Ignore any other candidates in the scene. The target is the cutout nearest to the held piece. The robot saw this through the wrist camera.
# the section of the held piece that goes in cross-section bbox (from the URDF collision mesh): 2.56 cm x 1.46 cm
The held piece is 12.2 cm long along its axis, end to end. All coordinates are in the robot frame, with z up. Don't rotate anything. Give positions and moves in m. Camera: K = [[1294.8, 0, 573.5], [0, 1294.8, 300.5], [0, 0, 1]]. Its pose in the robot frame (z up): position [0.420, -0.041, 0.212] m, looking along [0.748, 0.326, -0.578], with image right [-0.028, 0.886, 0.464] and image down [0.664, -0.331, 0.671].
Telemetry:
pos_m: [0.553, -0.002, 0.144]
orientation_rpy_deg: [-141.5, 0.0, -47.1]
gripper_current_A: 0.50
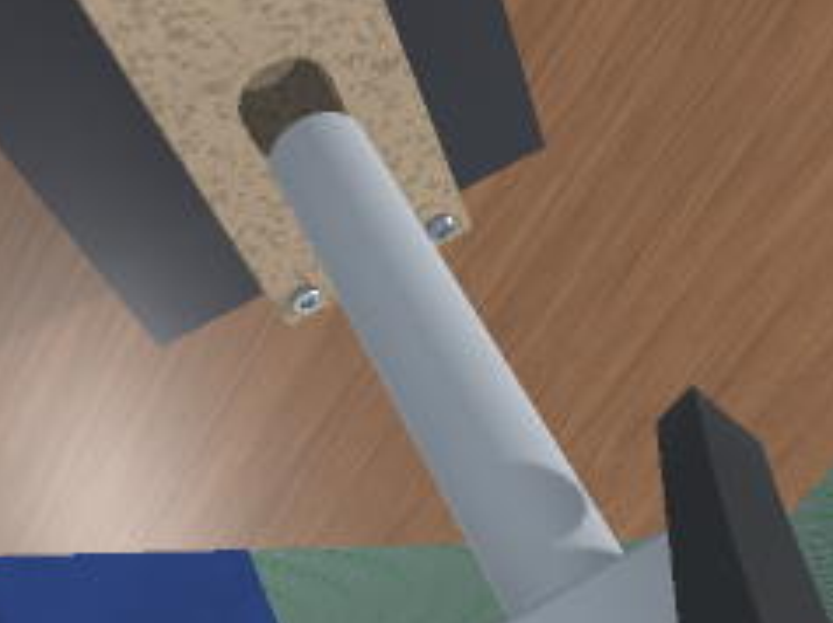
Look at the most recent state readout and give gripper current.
0.50 A
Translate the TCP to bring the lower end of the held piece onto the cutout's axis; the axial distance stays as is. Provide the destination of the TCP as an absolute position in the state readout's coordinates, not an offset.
[0.553, -0.002, 0.144]
